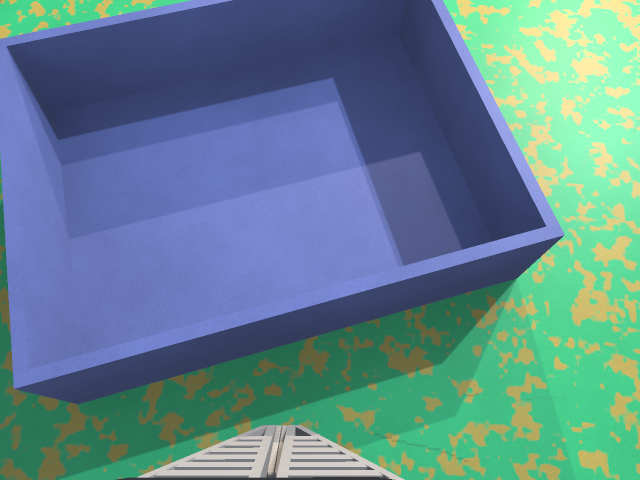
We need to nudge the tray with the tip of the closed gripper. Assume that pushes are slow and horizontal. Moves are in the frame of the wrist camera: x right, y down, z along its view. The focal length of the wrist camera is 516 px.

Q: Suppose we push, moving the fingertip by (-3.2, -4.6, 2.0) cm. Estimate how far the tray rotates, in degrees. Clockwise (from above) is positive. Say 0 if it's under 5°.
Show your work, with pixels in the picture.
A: The push goes from (281, 433) to (192, 274).
In the picture, it goes mostly up.
The center of mass is at (263, 171).
The push's line passes left of the center of mass.
Pushing up, left of the center of mass, turns it clockwise.
Answer: 16

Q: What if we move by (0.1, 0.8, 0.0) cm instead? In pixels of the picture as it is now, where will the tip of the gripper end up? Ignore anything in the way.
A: (286, 460)
